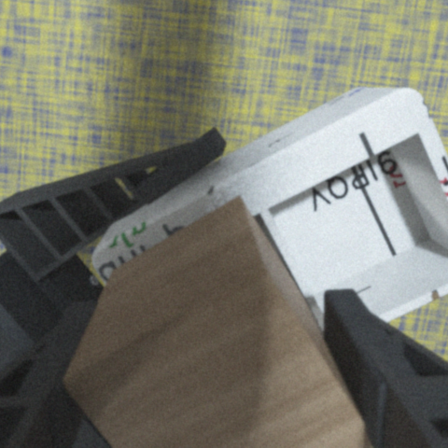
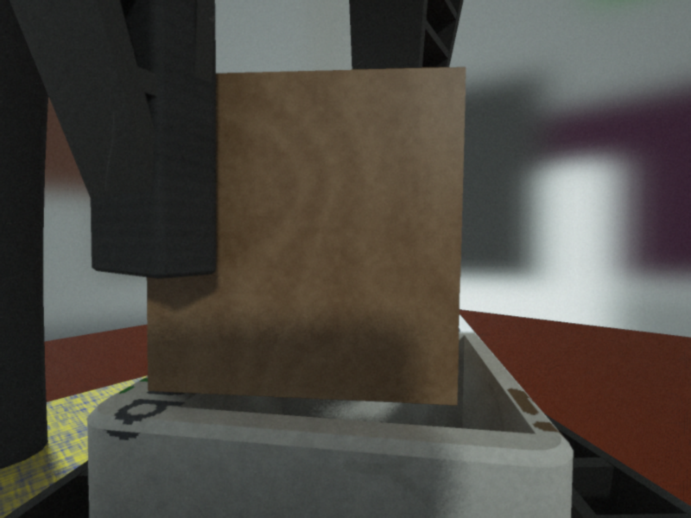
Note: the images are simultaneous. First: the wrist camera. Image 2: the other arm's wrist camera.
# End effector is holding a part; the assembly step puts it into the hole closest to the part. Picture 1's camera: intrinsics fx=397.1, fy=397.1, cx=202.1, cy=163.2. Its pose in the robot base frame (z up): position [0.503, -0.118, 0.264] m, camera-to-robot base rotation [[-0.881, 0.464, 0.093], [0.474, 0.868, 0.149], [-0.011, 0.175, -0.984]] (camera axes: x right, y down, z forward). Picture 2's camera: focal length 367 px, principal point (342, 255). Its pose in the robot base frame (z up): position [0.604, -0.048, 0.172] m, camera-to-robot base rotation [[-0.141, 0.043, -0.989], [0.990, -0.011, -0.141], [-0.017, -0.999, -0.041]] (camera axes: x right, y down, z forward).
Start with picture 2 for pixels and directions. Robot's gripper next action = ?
Turn the part 3° clockwise, as seen from its rear end. Move the part 0.0086 m right and 0.0017 m to the near side. Then guide it straight in.
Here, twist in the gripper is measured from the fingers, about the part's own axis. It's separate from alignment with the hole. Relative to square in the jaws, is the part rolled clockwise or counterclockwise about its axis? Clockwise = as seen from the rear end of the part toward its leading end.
counterclockwise
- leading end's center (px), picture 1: (214, 291)
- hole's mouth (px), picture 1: (225, 311)
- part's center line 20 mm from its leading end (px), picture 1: (216, 330)
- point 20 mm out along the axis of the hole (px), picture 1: (229, 353)
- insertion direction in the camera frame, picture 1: [0.00, -0.20, 0.98]
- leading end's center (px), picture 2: (319, 351)
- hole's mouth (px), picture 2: (361, 360)
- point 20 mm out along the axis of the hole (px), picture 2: (362, 262)
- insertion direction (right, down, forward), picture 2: [-0.01, 1.00, 0.05]
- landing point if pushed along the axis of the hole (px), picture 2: (319, 357)
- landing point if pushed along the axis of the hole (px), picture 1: (213, 289)
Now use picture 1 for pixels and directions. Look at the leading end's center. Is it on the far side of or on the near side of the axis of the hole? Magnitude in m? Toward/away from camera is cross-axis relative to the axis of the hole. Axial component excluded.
0.0082 m to the near side
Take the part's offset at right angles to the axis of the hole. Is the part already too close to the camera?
Yes
